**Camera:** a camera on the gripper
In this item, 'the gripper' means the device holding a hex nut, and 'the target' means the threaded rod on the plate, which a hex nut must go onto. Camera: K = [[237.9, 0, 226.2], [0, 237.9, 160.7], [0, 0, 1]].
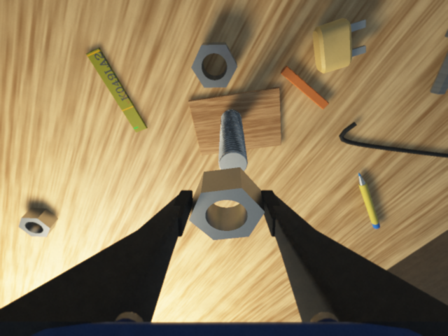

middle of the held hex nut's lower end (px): [226, 193]
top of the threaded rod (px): [233, 164]
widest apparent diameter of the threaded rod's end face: 27 px
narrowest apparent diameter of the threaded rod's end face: 23 px
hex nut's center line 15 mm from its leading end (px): [226, 209]
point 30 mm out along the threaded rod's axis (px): [234, 188]
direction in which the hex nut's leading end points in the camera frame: [0.00, -0.53, 0.85]
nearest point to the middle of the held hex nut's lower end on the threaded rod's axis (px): [234, 197]
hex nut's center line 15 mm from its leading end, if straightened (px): [226, 209]
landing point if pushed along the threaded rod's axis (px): [226, 160]
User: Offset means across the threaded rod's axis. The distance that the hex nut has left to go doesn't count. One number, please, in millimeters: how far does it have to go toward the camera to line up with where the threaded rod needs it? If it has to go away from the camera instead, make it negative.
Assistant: -4 mm
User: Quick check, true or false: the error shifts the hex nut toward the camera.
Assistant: True
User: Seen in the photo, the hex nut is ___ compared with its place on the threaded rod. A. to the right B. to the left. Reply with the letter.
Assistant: B
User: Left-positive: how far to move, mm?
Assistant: -5 mm
